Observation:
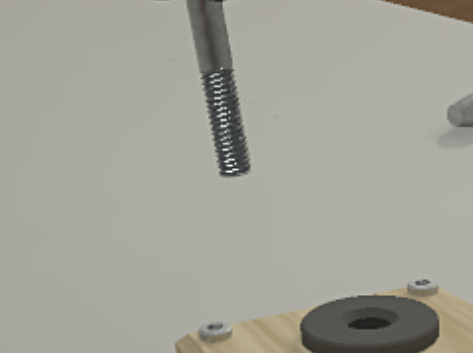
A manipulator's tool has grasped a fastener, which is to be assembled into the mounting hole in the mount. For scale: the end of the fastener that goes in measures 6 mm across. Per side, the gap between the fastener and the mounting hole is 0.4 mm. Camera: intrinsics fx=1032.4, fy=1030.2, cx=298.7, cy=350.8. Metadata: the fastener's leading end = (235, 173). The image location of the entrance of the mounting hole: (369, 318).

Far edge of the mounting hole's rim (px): (367, 310)
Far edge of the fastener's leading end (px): (236, 169)
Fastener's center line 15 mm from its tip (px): (219, 87)
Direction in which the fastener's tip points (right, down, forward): [0.16, 0.90, 0.40]
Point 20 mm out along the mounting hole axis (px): (363, 192)
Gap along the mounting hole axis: 17.5 mm
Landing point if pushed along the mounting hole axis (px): (245, 267)
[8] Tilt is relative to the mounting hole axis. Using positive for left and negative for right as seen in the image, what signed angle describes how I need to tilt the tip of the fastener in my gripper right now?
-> 5.0°
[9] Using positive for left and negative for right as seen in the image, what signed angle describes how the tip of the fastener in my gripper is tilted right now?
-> -5.0°
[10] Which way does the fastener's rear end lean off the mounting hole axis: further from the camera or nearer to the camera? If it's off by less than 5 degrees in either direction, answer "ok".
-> ok
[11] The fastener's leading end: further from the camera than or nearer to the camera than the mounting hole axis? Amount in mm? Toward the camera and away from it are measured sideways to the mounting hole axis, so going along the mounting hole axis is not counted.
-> Further, 29.2 mm
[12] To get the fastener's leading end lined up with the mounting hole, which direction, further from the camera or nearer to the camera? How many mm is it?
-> Nearer, 29.2 mm
